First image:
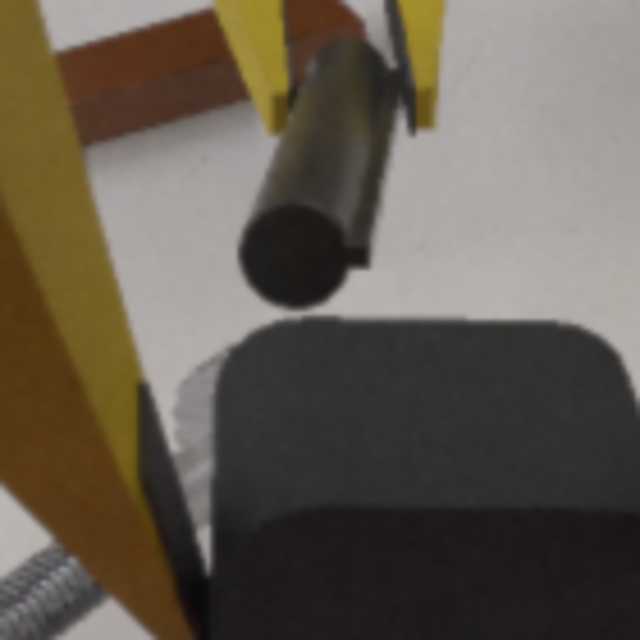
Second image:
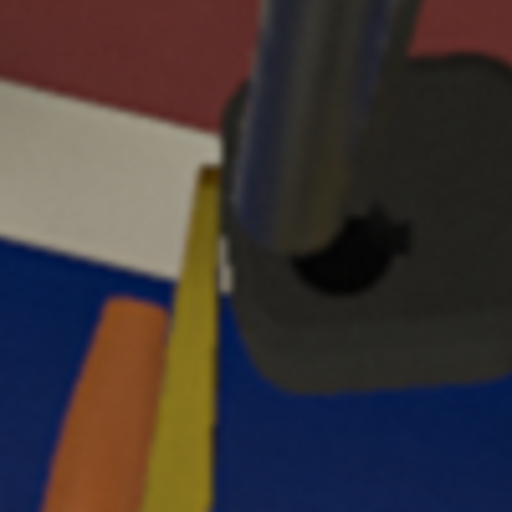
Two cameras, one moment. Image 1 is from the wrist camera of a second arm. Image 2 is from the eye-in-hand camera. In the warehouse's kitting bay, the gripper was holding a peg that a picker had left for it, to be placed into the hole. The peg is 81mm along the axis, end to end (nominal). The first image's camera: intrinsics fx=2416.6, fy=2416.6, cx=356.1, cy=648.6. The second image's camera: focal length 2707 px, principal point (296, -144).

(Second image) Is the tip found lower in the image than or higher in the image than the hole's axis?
lower

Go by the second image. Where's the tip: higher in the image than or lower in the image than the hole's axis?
lower

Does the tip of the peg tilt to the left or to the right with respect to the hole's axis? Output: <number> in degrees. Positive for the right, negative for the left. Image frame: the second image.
-6.3

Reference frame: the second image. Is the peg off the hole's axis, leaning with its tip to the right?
no

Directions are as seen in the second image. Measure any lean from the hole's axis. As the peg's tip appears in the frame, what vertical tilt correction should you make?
Tip tilted up

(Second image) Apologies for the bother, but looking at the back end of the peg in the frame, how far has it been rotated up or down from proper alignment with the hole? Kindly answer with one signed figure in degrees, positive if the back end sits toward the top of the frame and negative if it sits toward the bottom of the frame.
+10.0°
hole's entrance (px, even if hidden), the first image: (358, 423)
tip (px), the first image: (294, 256)
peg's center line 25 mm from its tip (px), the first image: (315, 188)
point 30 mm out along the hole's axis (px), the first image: (336, 257)
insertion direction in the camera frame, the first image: [0.06, 0.55, -0.83]
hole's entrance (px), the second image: (341, 243)
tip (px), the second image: (290, 201)
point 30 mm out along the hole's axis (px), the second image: (333, 175)
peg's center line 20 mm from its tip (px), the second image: (309, 105)
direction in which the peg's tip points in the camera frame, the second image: [-0.07, 0.48, 0.87]
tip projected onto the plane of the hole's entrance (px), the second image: (302, 260)
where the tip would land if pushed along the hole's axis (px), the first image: (309, 407)

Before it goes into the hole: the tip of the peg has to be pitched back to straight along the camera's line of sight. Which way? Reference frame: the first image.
Away from the lens

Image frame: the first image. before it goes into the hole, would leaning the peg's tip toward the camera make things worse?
yes
